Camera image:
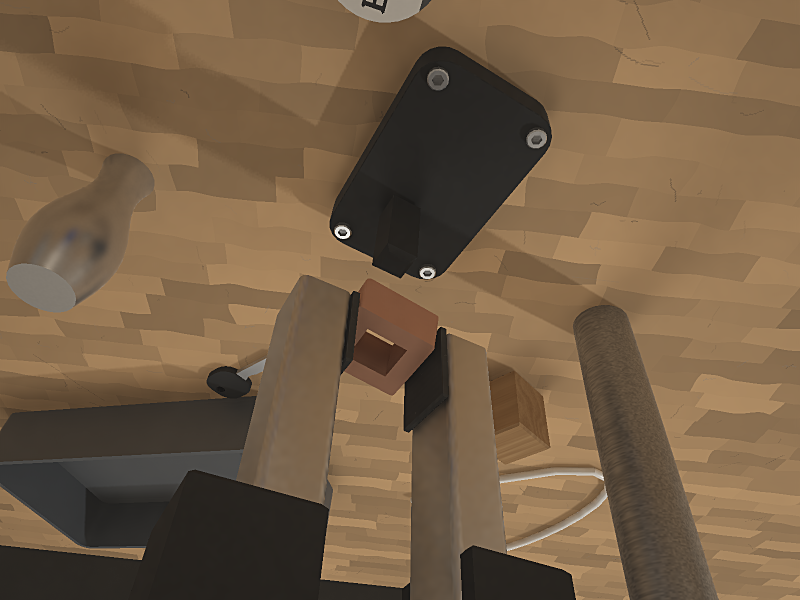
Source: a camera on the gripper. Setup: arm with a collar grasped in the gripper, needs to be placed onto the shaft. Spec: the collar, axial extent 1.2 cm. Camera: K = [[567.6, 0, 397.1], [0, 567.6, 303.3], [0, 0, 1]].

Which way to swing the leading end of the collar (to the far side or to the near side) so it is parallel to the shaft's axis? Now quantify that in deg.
6 degrees to the near side

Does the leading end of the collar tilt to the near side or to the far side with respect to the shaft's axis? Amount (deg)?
6 degrees to the far side

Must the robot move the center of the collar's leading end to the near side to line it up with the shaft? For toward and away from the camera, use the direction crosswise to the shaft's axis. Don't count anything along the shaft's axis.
yes

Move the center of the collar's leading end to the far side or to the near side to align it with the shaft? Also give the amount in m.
0.0038 m to the near side

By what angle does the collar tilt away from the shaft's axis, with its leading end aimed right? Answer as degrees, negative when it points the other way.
5

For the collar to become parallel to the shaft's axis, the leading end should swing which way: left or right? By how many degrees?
5 degrees left

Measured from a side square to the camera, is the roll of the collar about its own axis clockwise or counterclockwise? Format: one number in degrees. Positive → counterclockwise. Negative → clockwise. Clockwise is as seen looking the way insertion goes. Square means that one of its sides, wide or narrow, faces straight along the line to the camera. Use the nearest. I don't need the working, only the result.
-18
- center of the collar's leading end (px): (384, 323)
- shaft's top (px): (394, 264)
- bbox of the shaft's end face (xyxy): [378, 251, 410, 276]
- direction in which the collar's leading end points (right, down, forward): [0.15, -0.59, 0.79]
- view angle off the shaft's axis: 40 degrees
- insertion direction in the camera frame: [0.07, -0.69, 0.72]
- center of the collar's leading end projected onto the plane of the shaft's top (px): (390, 274)
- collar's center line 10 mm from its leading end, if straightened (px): (381, 352)
